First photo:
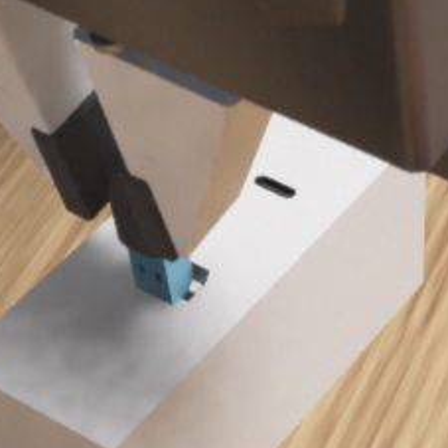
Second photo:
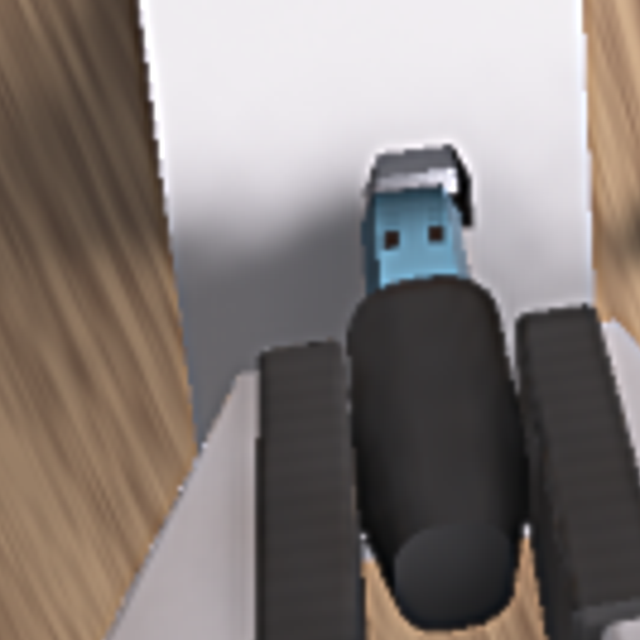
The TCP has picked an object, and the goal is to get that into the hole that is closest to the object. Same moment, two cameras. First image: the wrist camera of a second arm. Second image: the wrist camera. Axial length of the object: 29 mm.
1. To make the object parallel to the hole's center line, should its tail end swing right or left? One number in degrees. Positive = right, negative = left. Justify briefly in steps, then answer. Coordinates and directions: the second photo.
Tip at [410, 224]
20 mm back along its center line: [437, 441]
If it were straight, that would be at [437, 442]
The difference has a component of 0.0 px right
At about 15.19 px/mm, that's 0.0 / 15.19 = 0.0 mm
Its tail end leans asin(0.0 / 20) = 0° that way
Answer: 0
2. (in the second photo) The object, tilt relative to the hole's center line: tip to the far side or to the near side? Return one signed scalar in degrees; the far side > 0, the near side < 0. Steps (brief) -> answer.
If it were straight, the object would be seen about 40° from end-on
It's seen about 40° from end-on
Its tail end leans 40 - 40 = 0°
Answer: 0
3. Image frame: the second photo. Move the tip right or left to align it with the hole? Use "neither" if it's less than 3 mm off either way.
neither
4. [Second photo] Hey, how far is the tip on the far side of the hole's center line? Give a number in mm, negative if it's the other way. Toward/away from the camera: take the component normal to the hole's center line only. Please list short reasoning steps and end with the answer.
The second photo: tip at [410, 224], hole at [418, 192]
The first photo: tip at [168, 284], hole at [182, 277]
Let g be the gap along the axis, d the offset away from the second photo's camera, and s the offset to the right in the second photo
s ≈ -1.0 mm
In the second photo it looks 2.2 mm out along the axis: 0.63 g + 0.77 d + 0.01 s = 2.2
In the first photo it looks -0.8 mm out along the axis: 0.72 g - 0.51 d - 0.47 s = -0.8
Solving: g = 0.2 mm, d = 2.7 mm
Answer: 2.7
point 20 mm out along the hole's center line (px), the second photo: [447, 403]
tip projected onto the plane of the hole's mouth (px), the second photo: [409, 223]
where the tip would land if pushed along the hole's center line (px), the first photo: [168, 285]
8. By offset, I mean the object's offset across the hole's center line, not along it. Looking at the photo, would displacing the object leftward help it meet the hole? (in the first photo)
No
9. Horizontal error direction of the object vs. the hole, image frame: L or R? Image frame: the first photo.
L
